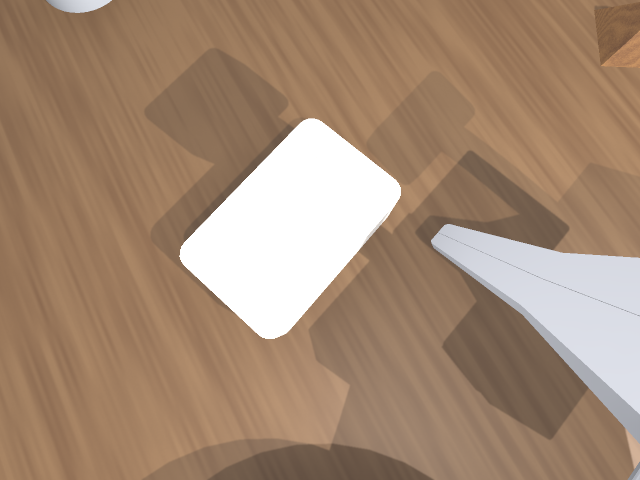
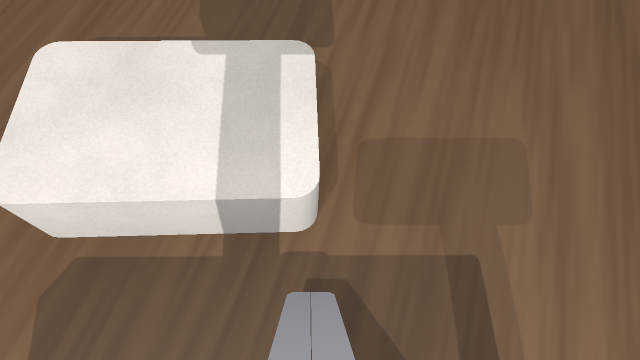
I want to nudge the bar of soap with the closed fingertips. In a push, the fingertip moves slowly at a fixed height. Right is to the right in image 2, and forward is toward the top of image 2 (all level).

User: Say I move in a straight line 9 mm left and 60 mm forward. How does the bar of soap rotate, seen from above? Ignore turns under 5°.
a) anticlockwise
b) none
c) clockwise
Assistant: a

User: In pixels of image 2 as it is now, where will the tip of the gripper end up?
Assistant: (285, 117)

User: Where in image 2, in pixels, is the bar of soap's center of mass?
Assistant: (179, 136)

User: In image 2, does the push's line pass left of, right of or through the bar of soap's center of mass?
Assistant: Right of it

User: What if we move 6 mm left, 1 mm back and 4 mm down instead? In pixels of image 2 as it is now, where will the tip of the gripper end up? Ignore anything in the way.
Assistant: (289, 303)
